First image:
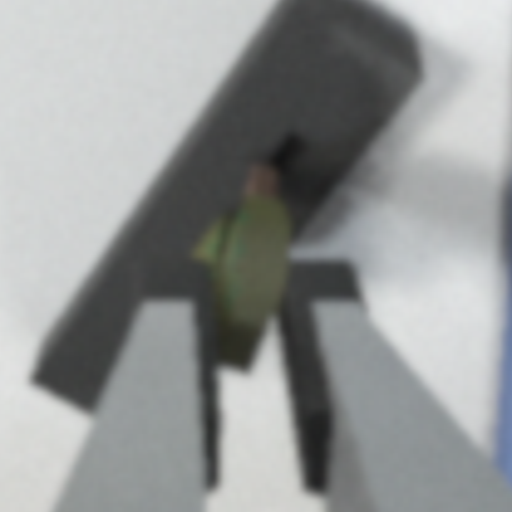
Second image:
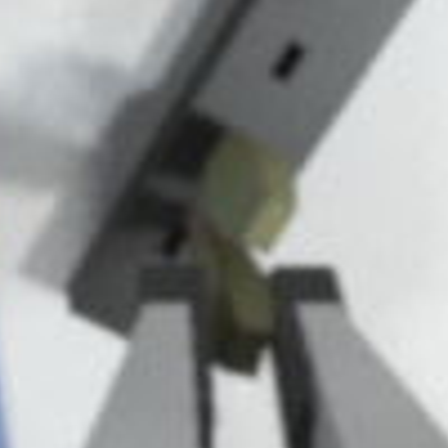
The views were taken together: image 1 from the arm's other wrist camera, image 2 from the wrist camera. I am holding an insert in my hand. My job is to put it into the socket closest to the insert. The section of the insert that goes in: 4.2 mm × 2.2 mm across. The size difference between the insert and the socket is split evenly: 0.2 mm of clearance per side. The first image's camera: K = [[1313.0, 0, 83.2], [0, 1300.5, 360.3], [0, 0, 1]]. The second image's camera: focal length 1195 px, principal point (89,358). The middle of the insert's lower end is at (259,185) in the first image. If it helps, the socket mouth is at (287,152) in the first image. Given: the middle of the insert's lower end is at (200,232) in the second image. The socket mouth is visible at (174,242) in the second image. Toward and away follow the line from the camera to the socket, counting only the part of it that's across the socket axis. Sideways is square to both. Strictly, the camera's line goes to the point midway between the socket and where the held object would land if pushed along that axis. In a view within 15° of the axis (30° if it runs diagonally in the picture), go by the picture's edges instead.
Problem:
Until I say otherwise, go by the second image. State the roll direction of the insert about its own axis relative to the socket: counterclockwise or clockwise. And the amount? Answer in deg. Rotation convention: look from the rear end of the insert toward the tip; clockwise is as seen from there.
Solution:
Can't tell exactly from this view: probably between 4° counterclockwise and 35° counterclockwise. I'd look again from closer, or from another side.
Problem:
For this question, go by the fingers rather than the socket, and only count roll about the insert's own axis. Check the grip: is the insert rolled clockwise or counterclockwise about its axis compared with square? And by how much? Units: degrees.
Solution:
Can't tell exactly from this view: probably between 33° clockwise and 2° clockwise. I'd look again from closer, or from another side.
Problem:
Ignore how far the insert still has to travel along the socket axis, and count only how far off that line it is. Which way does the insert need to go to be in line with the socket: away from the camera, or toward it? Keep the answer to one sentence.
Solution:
It needs to go away from the camera.
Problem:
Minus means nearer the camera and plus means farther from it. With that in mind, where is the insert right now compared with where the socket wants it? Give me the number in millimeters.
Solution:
-1.3 mm
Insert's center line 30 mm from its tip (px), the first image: (242,346)
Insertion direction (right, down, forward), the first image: [0.16, -0.57, 0.81]
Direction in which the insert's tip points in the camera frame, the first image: [0.16, -0.56, 0.81]
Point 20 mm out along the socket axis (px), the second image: (199,314)
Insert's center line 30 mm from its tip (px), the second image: (248,352)
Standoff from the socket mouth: 0.0030 m
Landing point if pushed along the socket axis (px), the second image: (196,222)
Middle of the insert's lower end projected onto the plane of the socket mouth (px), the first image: (261,171)
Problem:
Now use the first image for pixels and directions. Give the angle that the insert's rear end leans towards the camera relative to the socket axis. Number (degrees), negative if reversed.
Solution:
0
